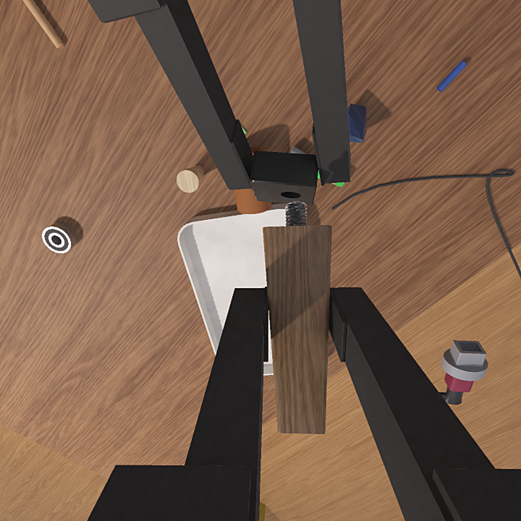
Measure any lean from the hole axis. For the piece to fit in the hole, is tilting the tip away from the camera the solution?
No
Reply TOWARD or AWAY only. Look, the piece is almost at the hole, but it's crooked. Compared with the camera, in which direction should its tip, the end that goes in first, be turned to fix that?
TOWARD
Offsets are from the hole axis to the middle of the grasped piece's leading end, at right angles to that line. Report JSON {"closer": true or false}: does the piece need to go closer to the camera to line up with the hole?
{"closer": false}
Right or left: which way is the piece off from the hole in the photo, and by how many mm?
Right, 3 mm
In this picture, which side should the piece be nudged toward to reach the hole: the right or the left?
It should be nudged toward the left.
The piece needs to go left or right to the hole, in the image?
Left
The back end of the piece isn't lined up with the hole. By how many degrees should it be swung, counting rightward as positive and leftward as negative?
-7°
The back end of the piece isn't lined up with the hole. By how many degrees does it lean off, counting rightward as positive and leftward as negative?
+7°
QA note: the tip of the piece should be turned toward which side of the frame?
Right
